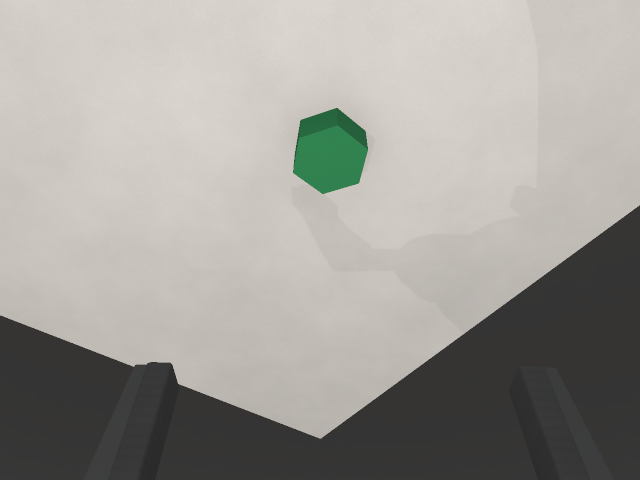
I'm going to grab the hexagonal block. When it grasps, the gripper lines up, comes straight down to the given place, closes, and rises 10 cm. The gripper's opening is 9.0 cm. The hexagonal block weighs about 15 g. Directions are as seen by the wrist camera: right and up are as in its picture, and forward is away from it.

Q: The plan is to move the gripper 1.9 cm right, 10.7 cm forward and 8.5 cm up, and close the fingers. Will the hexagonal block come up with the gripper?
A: Yes.
